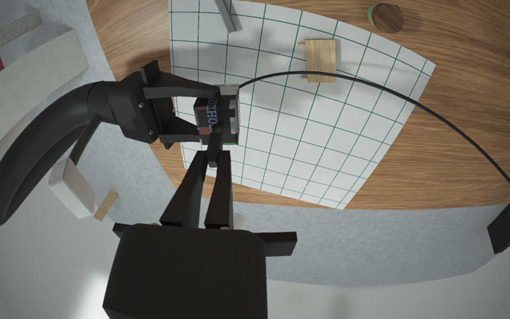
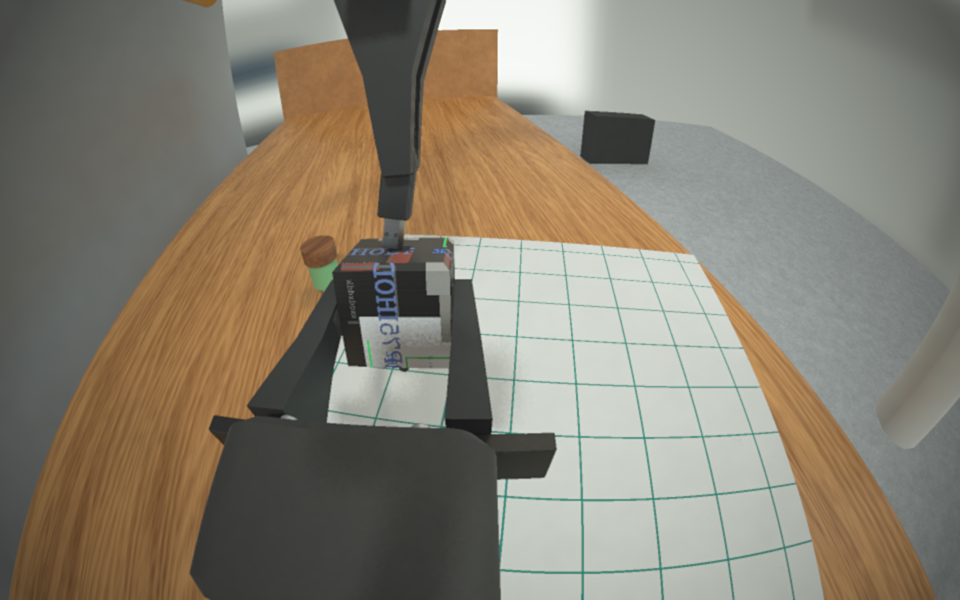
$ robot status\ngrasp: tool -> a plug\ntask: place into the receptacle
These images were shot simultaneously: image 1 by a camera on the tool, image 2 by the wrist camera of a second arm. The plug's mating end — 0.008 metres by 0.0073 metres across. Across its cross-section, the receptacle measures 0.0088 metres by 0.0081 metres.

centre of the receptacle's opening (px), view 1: [216, 128]
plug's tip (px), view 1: [218, 126]
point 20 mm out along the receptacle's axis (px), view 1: [213, 144]
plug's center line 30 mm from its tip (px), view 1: [214, 154]
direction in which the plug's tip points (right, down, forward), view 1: [0.00, -0.81, 0.58]
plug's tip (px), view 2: [391, 245]
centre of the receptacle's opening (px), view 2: [398, 249]
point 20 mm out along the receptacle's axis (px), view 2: [395, 198]
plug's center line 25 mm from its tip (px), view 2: [398, 183]
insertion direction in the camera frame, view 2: [-0.01, 0.90, 0.43]
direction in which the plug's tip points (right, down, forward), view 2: [-0.16, 0.89, 0.43]
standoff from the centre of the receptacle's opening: 0.7 mm
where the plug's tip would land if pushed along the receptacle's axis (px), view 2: [392, 247]
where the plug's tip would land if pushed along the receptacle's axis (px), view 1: [218, 125]

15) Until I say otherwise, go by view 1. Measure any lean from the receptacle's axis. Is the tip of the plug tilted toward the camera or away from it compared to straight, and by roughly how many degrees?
Toward the camera, 9°

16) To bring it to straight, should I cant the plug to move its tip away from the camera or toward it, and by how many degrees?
Tip away from the camera, 9°

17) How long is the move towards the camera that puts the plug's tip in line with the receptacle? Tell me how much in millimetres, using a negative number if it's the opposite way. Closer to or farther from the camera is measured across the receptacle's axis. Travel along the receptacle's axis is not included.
-3.6

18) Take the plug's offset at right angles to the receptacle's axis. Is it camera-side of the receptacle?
Yes.

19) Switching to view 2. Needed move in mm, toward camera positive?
2.8 mm
